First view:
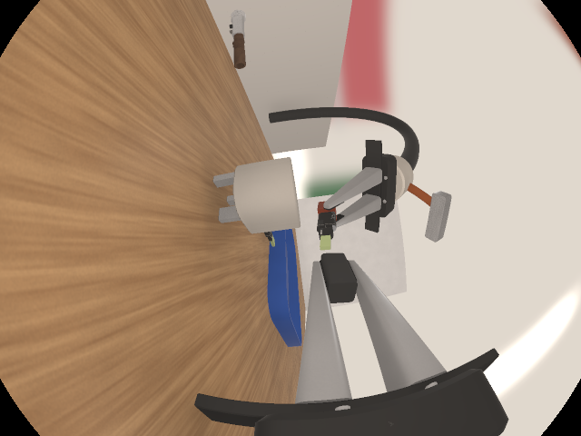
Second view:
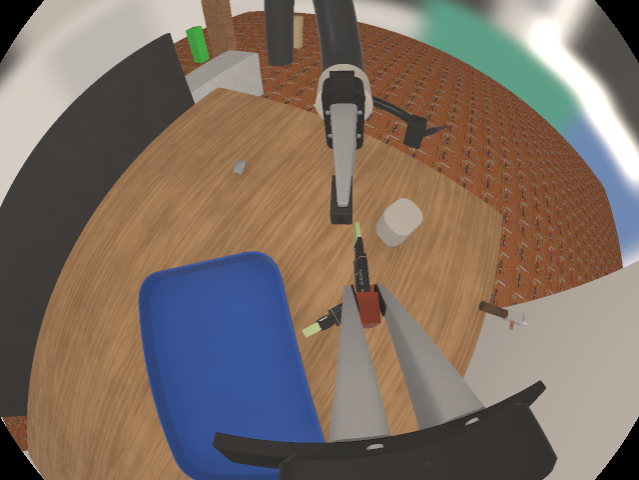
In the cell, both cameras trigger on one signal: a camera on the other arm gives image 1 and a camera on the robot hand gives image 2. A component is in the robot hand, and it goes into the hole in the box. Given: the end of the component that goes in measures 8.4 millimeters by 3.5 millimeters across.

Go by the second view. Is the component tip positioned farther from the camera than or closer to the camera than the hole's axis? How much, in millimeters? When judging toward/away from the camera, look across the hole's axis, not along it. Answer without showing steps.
6.3 mm farther
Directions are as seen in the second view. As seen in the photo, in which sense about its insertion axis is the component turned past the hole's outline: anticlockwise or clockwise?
clockwise
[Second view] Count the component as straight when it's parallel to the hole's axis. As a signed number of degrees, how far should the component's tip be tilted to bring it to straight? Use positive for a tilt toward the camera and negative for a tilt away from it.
+10.3°
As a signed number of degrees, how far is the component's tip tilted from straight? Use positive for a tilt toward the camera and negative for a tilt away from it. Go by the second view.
-10.3°
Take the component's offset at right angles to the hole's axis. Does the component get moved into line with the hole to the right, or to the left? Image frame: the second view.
left
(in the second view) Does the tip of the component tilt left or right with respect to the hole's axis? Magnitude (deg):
5.6° left
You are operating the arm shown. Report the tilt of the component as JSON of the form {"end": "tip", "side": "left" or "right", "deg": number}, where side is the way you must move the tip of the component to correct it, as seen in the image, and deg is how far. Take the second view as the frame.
{"end": "tip", "side": "right", "deg": 5.6}
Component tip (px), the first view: (325, 248)
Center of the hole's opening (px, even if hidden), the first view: (331, 261)
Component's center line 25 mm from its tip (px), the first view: (326, 232)
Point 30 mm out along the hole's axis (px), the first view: (326, 244)
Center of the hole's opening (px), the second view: (341, 219)
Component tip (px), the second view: (355, 225)
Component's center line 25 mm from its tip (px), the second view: (359, 251)
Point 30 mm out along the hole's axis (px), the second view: (340, 255)
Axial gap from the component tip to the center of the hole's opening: 1.4 mm
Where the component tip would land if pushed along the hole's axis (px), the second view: (355, 223)
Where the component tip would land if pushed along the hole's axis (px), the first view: (325, 249)
